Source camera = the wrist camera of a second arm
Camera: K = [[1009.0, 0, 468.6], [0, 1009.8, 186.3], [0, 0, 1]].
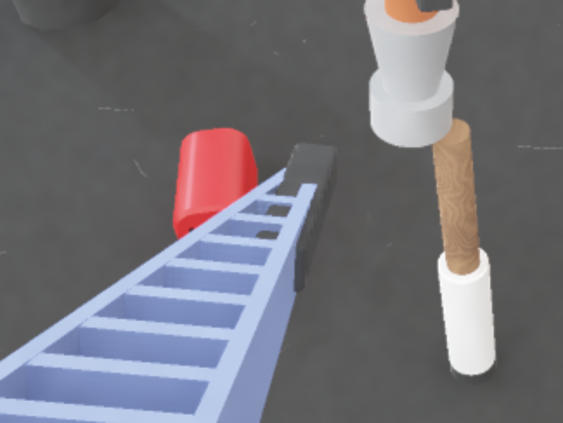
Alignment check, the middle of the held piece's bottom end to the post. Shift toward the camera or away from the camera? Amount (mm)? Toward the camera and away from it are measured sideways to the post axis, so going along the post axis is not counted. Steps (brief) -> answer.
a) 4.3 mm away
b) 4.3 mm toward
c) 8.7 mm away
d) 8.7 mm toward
Lower end at (411, 121), post at (450, 131)
Gap along the axis ≈ 1.2 mm
Pushed straight on, it lands at (411, 124)
Its miss has a component of 11.0 px away from the camera
Scale that way ≈ 2.54 px/mm
Offset = 11.0 / 2.54 = 4.3 mm
Answer: b
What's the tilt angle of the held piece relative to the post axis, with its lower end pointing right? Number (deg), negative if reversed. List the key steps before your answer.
Lower end at (411, 121)
30 mm back along its center line: (411, 26)
If it were straight, that would be at (399, 28)
The difference has a component of 12.8 px right
At about 4.13 px/mm, that's 12.8 / 4.13 = 3.1 mm
Its rear end leans asin(3.1 / 30) = 6° that way, so its lower end points left
Answer: -6
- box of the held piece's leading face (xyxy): [370, 96, 451, 148]
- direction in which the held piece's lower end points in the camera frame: [-0.04, 0.72, 0.69]
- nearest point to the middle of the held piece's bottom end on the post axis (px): (449, 128)
